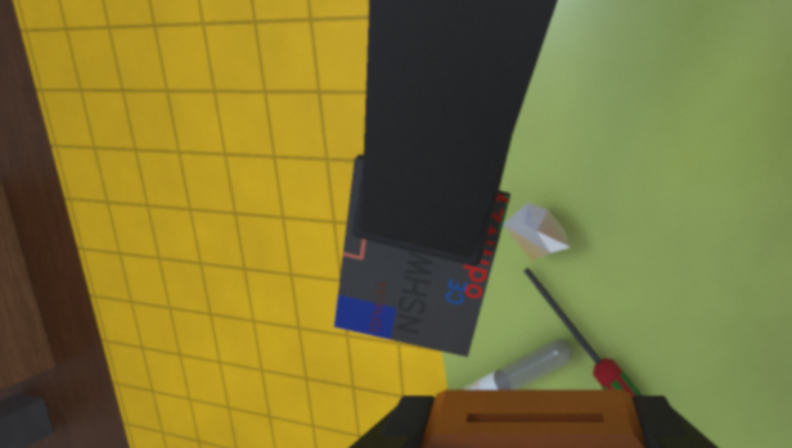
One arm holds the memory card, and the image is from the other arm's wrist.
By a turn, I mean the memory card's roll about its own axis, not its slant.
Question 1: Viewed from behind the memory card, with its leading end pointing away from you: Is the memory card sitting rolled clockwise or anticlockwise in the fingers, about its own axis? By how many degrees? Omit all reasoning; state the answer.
anticlockwise, 1°
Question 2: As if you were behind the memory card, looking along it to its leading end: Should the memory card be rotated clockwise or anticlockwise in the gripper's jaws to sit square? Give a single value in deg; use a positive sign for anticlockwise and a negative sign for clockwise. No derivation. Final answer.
-1
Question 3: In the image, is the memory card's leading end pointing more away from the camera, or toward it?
away
